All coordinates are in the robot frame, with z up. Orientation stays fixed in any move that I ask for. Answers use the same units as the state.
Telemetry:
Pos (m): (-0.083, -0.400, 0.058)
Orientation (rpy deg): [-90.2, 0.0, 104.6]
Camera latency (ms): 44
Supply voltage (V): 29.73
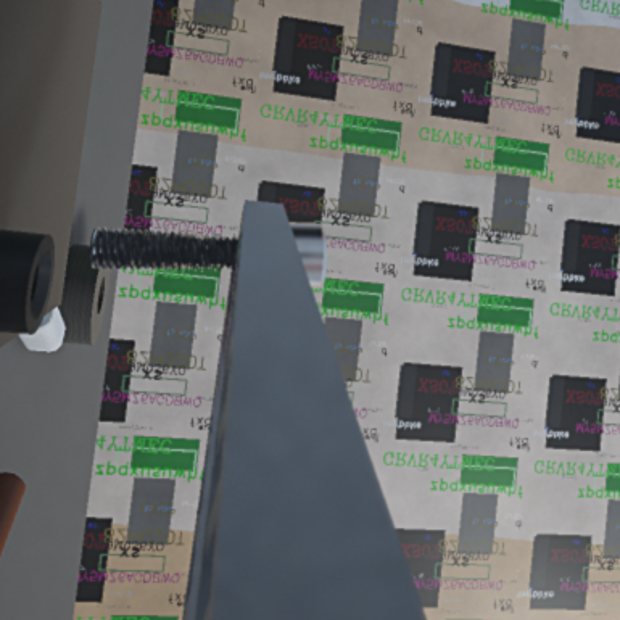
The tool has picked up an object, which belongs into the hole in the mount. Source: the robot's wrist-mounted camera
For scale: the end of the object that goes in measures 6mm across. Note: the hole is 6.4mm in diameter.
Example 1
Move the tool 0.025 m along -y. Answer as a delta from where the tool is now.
(0.000, -0.025, 0.000)
